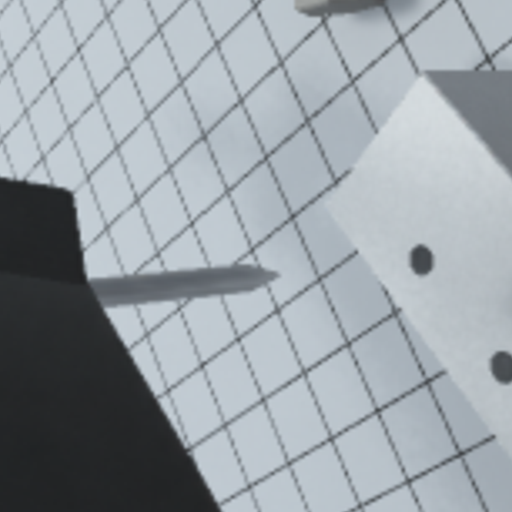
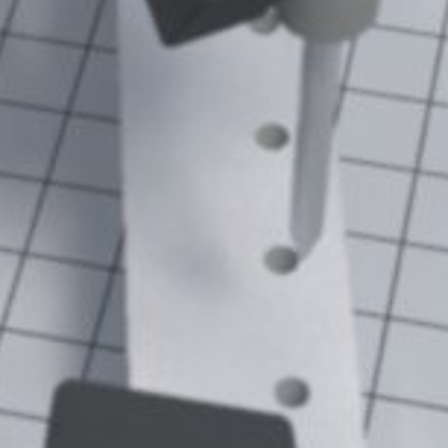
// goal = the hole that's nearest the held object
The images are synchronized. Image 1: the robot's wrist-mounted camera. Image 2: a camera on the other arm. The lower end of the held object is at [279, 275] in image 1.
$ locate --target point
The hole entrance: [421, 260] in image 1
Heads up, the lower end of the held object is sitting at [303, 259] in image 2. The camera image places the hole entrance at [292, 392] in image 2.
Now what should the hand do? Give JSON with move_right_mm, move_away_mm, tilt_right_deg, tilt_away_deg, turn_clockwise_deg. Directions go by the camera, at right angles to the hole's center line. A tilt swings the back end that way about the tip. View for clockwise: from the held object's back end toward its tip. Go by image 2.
{"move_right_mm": 0.1, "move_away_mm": -0.1, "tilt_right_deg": 0, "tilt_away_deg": 0, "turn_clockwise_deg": 0}
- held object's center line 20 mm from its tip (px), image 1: [143, 288]
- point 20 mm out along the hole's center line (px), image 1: [304, 272]
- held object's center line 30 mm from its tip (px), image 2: [321, 49]
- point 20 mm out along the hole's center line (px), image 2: [302, 284]
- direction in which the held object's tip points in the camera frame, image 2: [0.01, 0.50, 0.86]
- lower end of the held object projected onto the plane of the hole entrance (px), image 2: [291, 392]
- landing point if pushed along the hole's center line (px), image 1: [422, 260]
